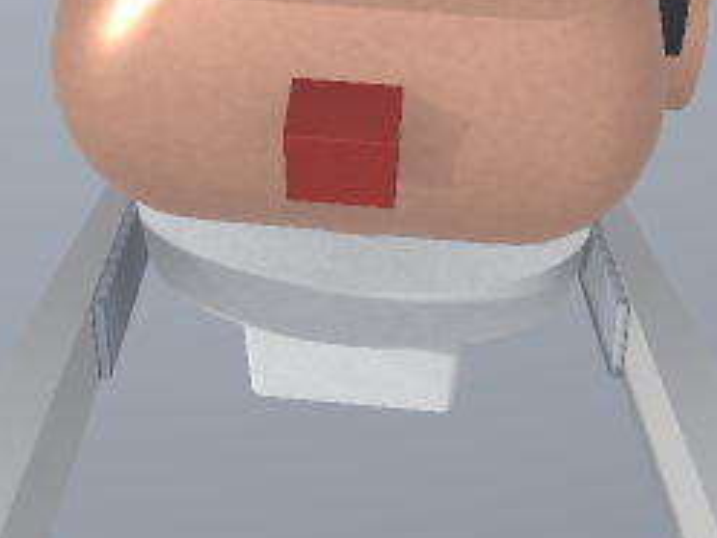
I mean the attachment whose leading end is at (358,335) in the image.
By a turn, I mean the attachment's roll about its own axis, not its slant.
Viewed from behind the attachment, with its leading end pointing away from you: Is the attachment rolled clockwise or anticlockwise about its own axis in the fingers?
Clockwise
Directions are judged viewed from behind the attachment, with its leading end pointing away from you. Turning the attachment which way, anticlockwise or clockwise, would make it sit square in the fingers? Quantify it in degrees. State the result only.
Anticlockwise, 5°
